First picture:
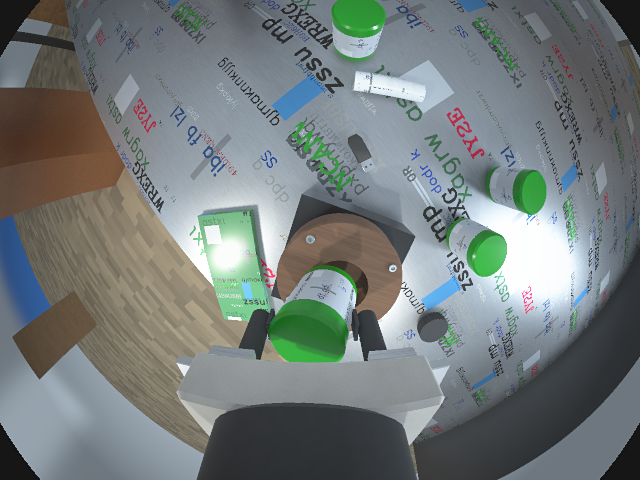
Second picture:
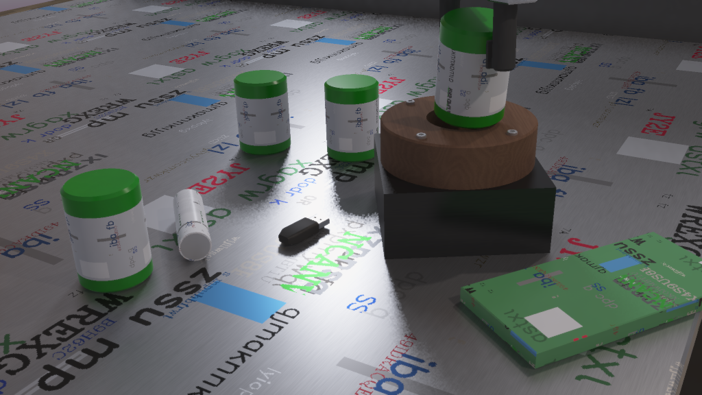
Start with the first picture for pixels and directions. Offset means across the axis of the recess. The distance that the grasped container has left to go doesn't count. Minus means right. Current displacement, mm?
7.9 mm
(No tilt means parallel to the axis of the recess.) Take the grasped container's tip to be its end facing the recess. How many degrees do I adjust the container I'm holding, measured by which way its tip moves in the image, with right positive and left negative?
-9°
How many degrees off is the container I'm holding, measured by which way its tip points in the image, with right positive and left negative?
9°
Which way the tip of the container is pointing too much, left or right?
It points too much to the right.
